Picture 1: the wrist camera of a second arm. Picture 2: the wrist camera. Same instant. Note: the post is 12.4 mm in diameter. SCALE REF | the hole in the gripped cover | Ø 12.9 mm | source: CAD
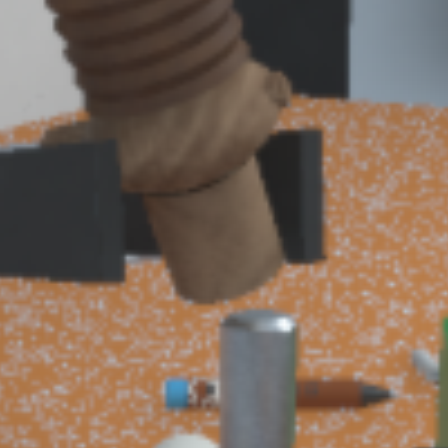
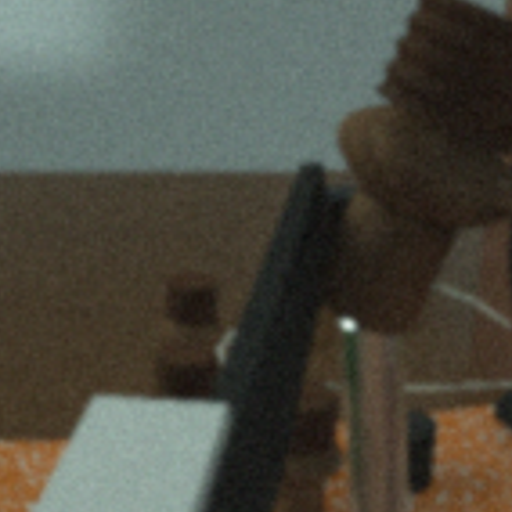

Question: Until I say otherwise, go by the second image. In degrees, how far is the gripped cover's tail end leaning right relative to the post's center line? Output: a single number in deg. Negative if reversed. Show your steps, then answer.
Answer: Leading end at (362, 308)
50 mm back along its center line: (485, 41)
If it were straight, that would be at (354, 15)
The difference has a component of 132.4 px right
At about 6.27 px/mm, that's 132.4 / 6.27 = 21.1 mm
Its tail end leans asin(21.1 / 50) = 25° that way, so its leading end points left
=> 25
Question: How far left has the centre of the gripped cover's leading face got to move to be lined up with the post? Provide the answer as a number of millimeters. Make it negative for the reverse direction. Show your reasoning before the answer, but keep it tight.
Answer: Leading end at (362, 308), post at (371, 311)
Gap along the axis ≈ 5.2 mm
Pushed straight on, it lands at (363, 335)
Its miss has a component of 8.9 px left
Scale that way ≈ 5.54 px/mm
Offset = 8.9 / 5.54 = 1.6 mm
=> -1.6
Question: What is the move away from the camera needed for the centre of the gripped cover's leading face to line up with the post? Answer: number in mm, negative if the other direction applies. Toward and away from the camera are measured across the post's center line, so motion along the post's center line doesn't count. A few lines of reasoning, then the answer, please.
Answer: The second image: leading end at (362, 308), post at (371, 311)
The first image: leading end at (229, 273), post at (259, 315)
Let g be the gap along the axis, d the offset away from the second image's camera, and s the offset to the right in the second image
s ≈ -1.6 mm
In the second image it looks 0.5 mm out along the axis: 0.9 g + 0.43 d = 0.5
In the first image it looks -5.0 mm across the axis (right is positive): 0.64 d - 0.77 s = -5.0
Solving: g = 5.2 mm, d = -9.7 mm
=> 9.7
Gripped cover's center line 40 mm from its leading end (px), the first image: (155, 48)
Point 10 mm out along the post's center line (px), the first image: (260, 252)
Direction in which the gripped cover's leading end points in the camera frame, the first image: [0.34, 0.78, 0.52]
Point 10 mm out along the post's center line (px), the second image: (370, 261)
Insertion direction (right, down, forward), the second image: [0.00, 0.96, 0.28]
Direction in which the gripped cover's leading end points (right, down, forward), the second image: [-0.42, 0.90, 0.16]
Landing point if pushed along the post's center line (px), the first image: (229, 305)
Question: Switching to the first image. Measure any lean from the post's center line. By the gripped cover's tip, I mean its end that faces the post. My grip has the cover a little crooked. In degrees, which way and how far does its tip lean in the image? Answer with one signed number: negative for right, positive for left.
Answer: -17°
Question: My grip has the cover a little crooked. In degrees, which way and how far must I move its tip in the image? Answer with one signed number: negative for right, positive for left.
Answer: 17°
